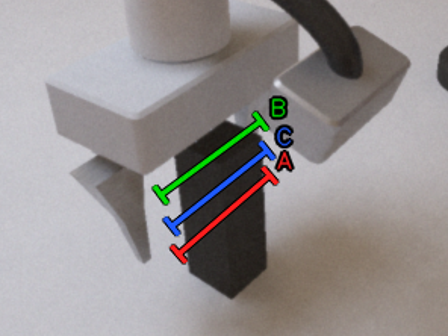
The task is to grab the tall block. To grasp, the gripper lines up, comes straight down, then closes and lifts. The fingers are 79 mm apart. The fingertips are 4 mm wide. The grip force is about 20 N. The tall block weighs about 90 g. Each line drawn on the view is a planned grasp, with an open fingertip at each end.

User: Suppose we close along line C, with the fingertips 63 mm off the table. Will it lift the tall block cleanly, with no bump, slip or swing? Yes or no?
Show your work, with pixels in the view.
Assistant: Open fingertips: (171, 226) and (267, 150)
Way in: clear.
The fingers overlap it by 31 mm from their tips.
Width at the pads: 31 mm
Once gripped, the pads press on it head-on.
Weight: about 90 g
Center of mass: (223, 208), 2 mm horizontally from the middle of where it's gripped
The pads can hold that.
Answer: Yes
